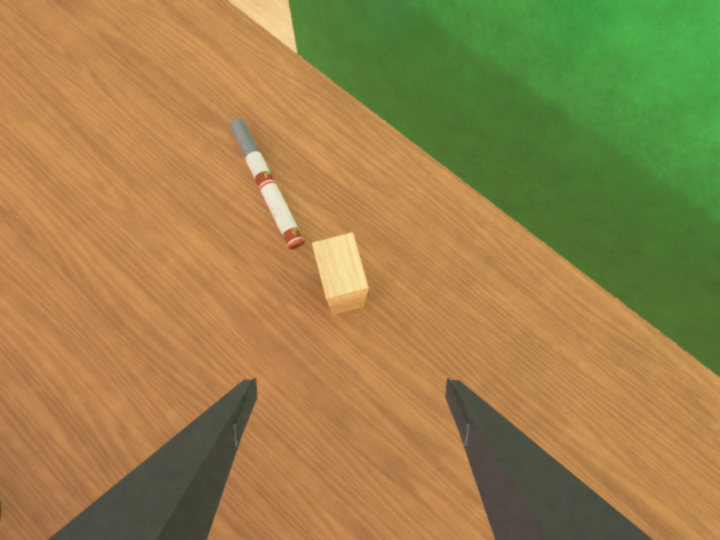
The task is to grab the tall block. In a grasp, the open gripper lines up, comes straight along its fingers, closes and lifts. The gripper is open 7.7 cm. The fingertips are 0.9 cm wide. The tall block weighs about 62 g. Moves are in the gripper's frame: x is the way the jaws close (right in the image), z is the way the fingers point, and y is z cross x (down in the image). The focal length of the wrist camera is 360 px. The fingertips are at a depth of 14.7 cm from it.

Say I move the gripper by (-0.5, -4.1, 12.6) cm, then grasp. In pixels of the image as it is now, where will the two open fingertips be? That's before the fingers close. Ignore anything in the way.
(291, 232) and (399, 233)

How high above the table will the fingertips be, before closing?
8.0 cm

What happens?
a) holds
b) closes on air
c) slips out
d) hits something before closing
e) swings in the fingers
a
